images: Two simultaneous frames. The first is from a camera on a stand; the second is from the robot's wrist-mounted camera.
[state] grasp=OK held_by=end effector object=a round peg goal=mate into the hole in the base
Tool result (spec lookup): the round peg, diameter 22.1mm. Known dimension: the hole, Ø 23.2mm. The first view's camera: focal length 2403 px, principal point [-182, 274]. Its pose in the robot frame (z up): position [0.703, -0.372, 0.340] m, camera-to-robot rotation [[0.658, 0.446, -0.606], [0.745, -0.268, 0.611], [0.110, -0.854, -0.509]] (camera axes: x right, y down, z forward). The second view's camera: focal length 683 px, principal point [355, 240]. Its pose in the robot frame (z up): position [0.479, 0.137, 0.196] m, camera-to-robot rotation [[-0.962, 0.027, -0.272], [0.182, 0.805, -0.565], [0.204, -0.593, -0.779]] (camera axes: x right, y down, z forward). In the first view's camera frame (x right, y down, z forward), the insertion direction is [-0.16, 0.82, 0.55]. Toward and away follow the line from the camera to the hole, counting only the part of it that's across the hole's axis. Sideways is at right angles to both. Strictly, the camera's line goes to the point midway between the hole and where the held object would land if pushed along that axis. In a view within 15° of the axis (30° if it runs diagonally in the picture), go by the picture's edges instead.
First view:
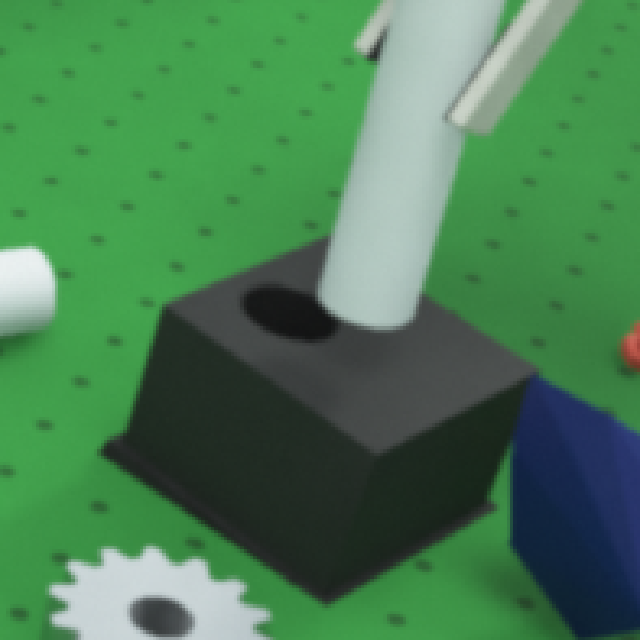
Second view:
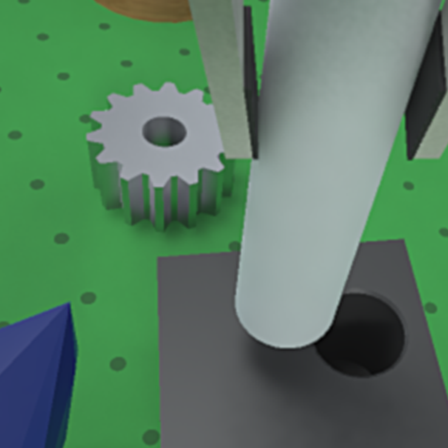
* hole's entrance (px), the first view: [290, 311]
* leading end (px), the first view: [365, 302]
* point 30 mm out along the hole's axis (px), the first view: [324, 207]
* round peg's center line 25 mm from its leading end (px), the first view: [391, 209]
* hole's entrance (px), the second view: [359, 331]
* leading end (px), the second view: [285, 303]
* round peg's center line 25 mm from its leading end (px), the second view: [301, 236]
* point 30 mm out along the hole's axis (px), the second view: [378, 262]
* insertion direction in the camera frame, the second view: [-0.13, 0.59, 0.80]
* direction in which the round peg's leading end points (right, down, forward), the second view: [-0.20, 0.59, 0.78]
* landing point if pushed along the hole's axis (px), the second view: [282, 335]
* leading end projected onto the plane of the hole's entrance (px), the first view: [347, 353]

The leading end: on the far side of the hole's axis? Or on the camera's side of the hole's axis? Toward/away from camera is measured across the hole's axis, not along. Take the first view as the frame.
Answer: camera's side

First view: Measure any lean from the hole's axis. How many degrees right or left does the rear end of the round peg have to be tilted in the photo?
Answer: 3° right.

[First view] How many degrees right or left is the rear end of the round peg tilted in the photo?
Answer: 3° left.

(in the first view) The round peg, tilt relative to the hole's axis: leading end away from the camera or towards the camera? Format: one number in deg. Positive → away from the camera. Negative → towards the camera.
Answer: -2
